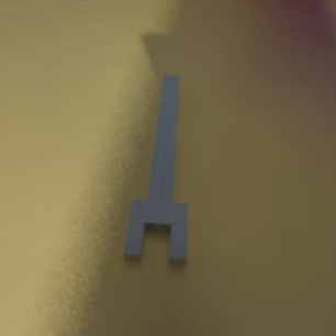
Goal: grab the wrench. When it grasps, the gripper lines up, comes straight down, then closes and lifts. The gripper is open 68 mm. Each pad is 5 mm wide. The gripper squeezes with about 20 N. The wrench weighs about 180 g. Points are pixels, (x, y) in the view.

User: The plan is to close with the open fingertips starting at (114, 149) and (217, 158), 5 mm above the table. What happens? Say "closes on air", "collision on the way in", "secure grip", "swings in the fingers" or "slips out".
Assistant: secure grip
